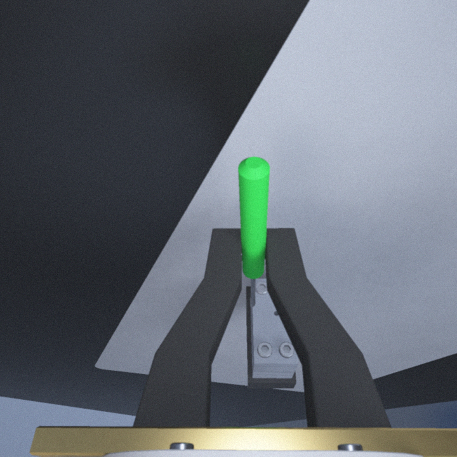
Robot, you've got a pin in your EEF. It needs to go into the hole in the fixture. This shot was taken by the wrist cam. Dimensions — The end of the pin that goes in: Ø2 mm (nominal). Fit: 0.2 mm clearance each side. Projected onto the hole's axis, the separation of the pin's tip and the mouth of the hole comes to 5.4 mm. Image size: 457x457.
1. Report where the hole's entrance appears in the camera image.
(276, 313)

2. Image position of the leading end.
(253, 306)

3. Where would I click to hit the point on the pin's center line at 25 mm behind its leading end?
(253, 281)

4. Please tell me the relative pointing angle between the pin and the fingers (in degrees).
90

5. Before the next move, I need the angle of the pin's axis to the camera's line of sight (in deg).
23

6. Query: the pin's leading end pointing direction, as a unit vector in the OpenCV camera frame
[0.05, 0.58, 0.81]

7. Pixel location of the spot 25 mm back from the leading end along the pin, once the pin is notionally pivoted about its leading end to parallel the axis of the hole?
(255, 281)

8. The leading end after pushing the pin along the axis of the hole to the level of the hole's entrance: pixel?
(252, 311)

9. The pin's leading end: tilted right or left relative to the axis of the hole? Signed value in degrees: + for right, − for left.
+2

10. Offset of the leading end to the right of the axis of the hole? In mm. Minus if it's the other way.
-10.9
